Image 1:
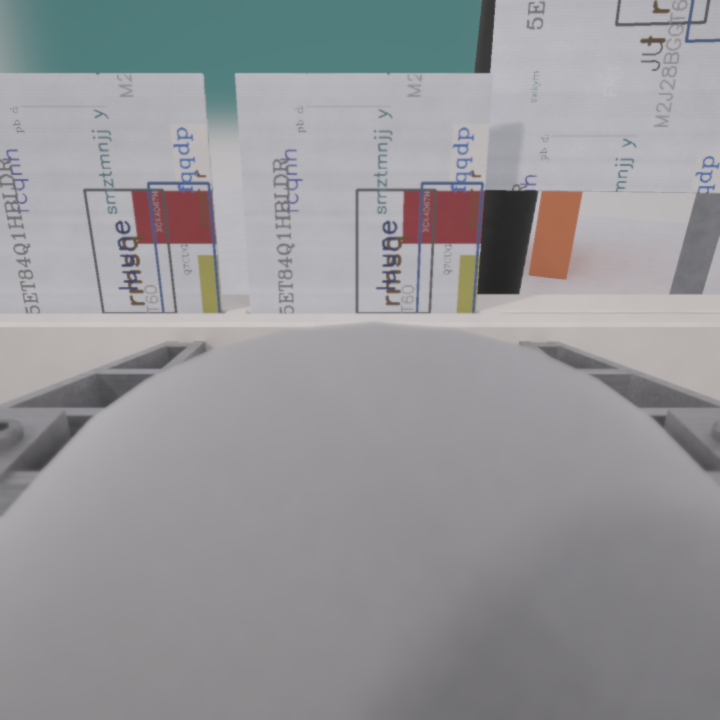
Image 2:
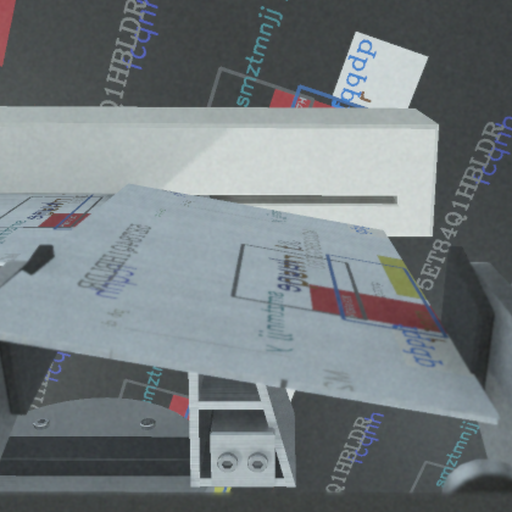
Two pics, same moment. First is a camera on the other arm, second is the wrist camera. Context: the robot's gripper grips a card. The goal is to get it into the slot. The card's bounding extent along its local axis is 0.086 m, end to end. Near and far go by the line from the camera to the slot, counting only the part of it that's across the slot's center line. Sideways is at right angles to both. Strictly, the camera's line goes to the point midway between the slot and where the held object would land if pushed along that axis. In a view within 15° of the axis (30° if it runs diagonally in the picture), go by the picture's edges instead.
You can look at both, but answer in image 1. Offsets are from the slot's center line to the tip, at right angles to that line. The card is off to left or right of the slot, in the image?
Left

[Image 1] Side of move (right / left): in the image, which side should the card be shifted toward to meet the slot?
Right

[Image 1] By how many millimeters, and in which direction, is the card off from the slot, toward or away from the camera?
1.7 mm away from the camera

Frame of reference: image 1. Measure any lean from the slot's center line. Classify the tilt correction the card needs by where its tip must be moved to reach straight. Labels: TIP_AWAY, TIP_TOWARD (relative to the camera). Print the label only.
TIP_AWAY
